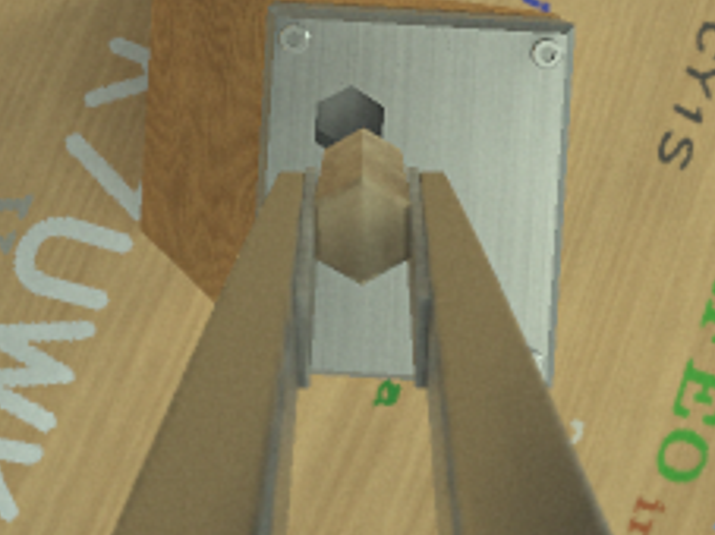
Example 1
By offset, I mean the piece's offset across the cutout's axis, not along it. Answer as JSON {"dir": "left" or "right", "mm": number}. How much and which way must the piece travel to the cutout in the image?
{"dir": "left", "mm": 2}
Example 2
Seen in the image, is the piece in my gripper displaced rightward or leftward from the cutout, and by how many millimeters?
Rightward, 2 mm
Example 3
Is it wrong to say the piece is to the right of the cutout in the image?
No
